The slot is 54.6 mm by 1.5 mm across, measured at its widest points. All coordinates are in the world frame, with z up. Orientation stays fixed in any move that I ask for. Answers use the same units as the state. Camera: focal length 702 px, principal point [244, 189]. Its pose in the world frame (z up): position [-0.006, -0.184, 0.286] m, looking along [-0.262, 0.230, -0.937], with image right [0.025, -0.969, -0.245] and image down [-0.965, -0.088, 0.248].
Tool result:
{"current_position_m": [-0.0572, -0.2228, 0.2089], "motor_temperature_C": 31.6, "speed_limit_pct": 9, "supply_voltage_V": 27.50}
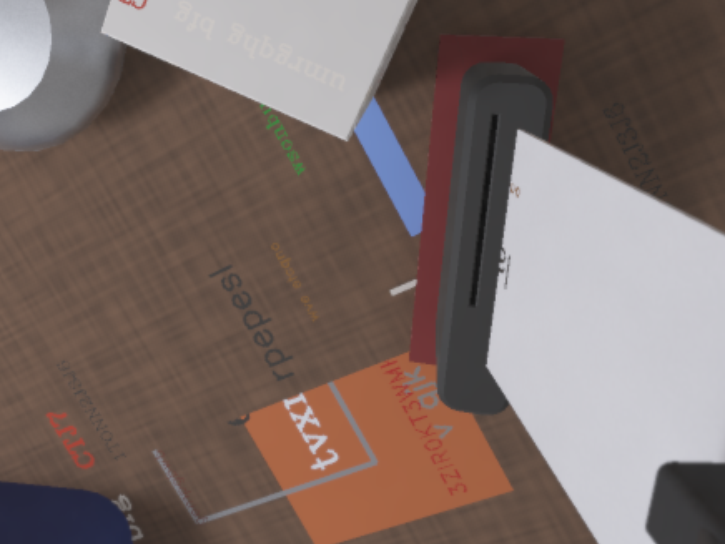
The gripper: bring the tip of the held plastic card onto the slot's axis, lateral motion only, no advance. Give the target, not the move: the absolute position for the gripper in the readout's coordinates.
[-0.0609, -0.2223, 0.2089]

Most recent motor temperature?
31.6 C

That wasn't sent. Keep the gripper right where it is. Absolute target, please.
[-0.0572, -0.2228, 0.2089]
